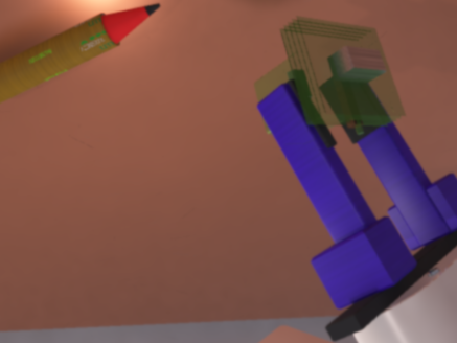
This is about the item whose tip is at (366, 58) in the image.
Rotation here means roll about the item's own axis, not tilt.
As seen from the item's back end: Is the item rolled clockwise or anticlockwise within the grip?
anticlockwise
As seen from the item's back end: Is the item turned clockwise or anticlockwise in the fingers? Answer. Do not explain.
anticlockwise
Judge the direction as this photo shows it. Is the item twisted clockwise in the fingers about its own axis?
yes
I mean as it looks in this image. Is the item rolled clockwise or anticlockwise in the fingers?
clockwise
